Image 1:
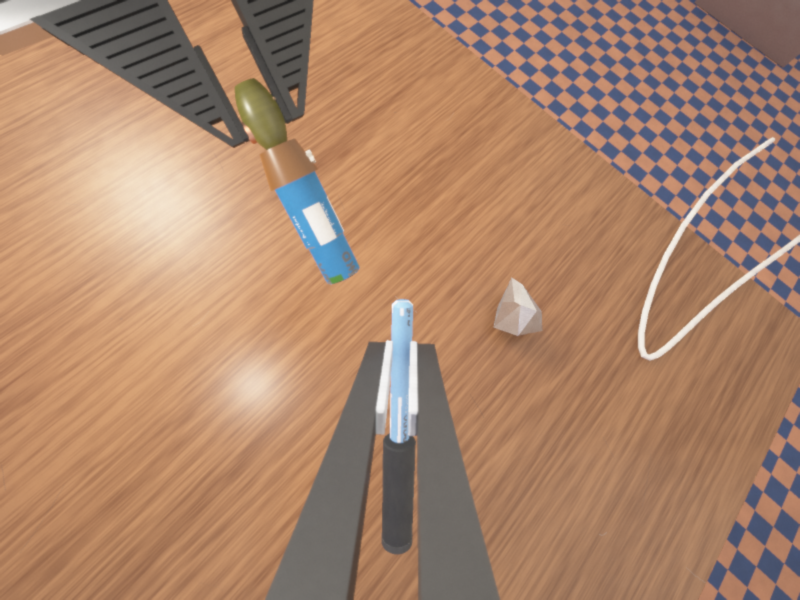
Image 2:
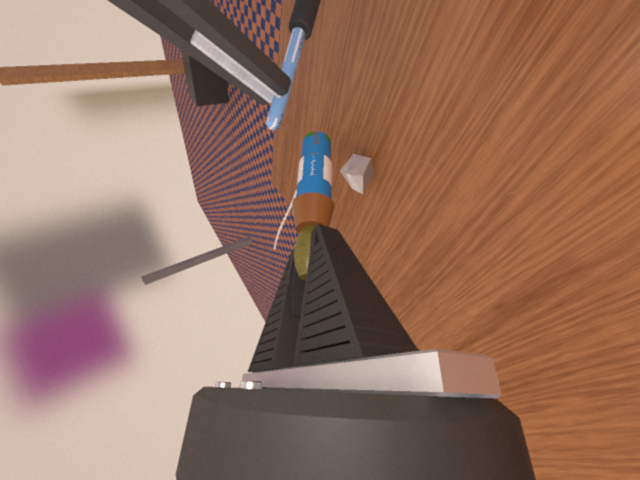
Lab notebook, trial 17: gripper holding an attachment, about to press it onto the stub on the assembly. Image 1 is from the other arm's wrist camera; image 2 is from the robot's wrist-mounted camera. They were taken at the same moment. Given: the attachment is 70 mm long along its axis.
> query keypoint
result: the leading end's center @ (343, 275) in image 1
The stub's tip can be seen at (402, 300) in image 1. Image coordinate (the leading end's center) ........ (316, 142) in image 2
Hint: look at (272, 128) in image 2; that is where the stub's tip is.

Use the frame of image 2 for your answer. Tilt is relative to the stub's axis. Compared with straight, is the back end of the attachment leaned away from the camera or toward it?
Toward the camera
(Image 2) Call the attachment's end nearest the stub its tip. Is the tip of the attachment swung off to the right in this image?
No.
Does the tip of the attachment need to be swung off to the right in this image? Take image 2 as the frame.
Yes.
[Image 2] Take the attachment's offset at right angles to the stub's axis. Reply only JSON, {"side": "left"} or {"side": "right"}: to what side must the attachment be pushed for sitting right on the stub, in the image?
{"side": "left"}
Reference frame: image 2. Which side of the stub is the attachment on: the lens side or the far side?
the lens side
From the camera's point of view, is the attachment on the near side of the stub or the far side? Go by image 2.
The near side.
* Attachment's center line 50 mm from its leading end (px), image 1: (277, 145)
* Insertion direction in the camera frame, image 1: [-0.02, 0.96, 0.29]
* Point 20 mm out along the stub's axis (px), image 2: (262, 164)
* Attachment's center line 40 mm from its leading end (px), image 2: (313, 209)
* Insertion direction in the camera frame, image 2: [0.24, -0.96, 0.11]
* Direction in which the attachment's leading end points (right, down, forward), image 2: [0.03, -0.88, 0.48]
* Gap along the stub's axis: 5.4 mm
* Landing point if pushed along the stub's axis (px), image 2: (319, 132)
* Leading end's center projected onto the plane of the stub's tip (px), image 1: (343, 288)
